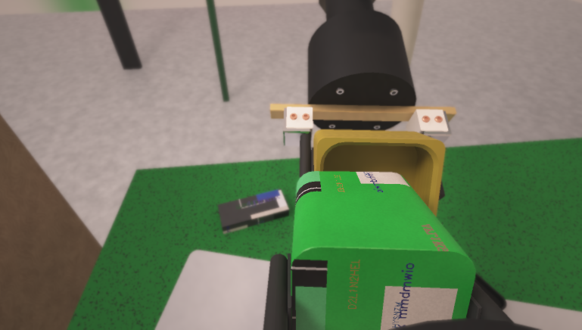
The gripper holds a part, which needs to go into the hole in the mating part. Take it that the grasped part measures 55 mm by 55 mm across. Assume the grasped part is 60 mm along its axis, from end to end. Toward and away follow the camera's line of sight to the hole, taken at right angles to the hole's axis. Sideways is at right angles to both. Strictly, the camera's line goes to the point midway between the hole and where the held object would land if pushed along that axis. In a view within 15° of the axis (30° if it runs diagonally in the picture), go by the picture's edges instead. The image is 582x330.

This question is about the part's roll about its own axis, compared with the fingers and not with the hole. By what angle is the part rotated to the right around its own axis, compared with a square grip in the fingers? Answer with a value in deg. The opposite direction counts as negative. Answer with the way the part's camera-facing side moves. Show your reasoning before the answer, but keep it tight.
Across its leading end, its midline runs from (296, 219) to (403, 221)
Square in the fingers, that would run from (296, 219) to (403, 222)
So it's rolled about 0°
Answer: 0
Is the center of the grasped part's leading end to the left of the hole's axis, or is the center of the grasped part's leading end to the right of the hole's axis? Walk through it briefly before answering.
Leading end at (349, 220), hole at (376, 198)
Gap along the axis ≈ 10.6 mm
Pushed straight in, it lands at (345, 211)
Its miss has a component of 32.9 px to the left
Scale that way ≈ 1.83 px/mm
Offset = 32.9 / 1.83 = 18.0 mm
Answer: left
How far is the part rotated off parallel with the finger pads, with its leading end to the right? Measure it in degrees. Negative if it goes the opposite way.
3
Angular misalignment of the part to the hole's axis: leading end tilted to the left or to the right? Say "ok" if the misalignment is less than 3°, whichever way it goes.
right
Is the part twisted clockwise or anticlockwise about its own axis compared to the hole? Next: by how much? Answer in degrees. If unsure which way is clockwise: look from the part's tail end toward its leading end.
anticlockwise, 1°
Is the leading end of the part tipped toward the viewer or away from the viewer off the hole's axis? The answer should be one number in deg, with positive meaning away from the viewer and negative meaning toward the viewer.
-4
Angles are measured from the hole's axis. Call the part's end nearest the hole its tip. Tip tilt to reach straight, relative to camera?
4° away from the camera.
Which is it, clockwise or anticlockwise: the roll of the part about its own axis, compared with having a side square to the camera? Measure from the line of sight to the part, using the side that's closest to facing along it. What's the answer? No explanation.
clockwise
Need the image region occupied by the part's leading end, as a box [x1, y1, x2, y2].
[296, 170, 409, 266]
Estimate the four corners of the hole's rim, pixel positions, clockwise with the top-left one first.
(324, 145), (437, 147), (424, 249), (320, 245)
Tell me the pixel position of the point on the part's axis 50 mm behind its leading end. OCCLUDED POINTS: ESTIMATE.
(369, 296)
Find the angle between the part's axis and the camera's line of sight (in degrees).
32°
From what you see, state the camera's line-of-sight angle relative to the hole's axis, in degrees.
26°
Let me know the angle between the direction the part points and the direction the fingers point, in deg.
6°
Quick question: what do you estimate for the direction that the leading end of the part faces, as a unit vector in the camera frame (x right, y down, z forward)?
[0.07, -0.30, 0.95]
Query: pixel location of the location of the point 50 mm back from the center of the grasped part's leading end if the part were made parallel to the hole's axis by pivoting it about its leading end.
(375, 285)
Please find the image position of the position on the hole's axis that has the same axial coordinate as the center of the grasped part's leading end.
(382, 206)
